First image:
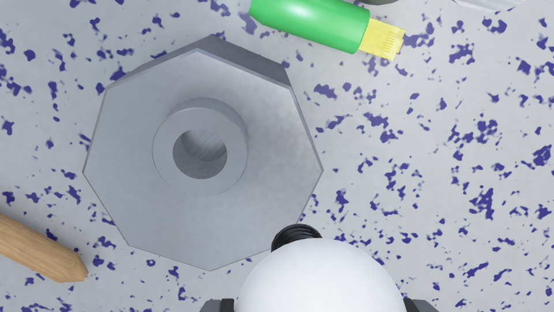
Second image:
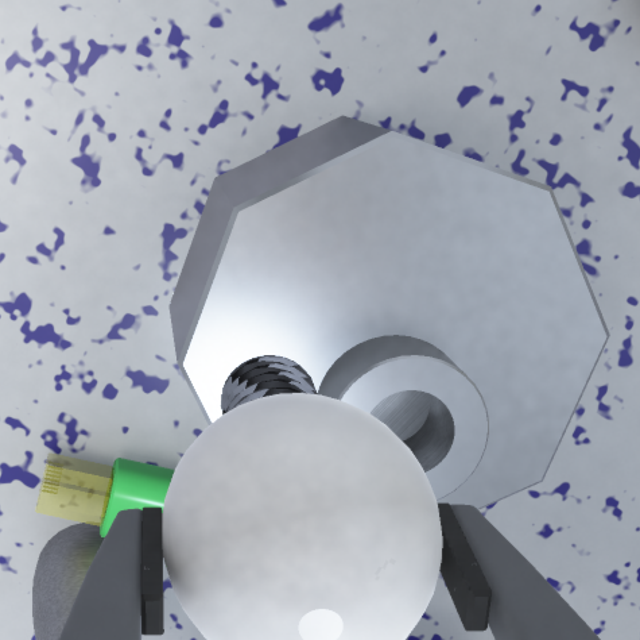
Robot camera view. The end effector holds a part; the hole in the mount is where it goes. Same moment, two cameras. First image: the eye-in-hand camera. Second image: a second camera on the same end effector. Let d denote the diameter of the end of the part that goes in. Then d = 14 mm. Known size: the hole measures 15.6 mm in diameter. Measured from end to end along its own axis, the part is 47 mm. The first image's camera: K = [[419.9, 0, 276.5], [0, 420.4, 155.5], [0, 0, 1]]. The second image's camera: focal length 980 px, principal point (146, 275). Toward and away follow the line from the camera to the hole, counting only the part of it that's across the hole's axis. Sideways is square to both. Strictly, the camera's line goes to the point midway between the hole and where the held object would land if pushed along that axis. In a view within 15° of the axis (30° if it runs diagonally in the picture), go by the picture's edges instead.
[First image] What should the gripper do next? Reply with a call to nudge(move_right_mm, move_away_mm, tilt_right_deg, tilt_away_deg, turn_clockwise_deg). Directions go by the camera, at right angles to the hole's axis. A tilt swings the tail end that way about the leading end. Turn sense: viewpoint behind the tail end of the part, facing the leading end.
nudge(-27.6, -15.0, -1, 8, 0)

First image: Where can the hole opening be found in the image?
(200, 154)

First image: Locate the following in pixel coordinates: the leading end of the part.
(297, 247)

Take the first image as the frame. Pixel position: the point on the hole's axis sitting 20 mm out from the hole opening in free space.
(189, 184)

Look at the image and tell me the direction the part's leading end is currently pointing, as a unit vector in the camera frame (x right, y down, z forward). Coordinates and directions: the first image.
[-0.07, -0.22, 0.97]

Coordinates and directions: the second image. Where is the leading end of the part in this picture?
(267, 396)

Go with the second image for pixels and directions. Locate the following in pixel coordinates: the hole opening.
(409, 433)

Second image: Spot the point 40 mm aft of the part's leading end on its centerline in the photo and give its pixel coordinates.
(309, 577)

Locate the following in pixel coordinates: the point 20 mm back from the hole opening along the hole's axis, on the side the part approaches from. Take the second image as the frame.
(445, 484)

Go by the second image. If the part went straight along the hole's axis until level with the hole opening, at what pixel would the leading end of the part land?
(249, 349)

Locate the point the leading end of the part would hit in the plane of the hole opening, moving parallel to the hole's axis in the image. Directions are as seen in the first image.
(291, 205)
